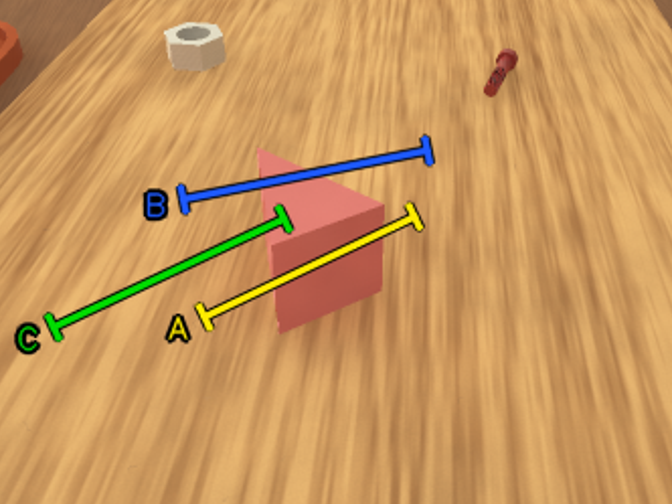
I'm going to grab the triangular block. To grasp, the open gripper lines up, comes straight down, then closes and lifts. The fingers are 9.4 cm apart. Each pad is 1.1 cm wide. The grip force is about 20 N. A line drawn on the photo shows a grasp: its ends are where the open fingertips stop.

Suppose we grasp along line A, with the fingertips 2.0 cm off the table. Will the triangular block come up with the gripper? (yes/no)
yes
